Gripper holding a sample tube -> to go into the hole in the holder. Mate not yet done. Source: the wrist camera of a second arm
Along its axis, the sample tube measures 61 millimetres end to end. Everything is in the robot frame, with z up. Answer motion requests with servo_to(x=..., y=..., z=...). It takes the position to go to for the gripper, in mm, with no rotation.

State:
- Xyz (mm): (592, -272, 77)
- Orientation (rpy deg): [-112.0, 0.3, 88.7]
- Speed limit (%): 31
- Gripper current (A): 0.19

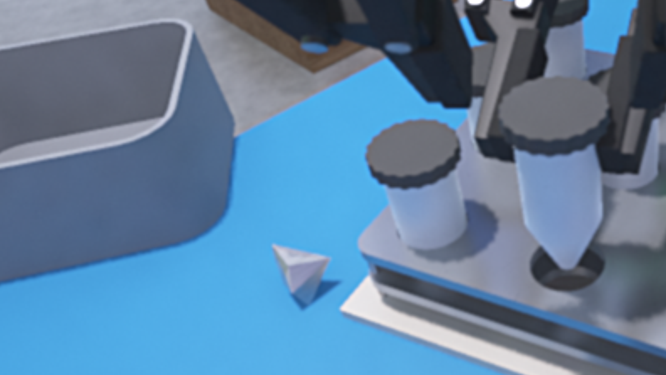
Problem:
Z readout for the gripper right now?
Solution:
77
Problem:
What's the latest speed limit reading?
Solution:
31%
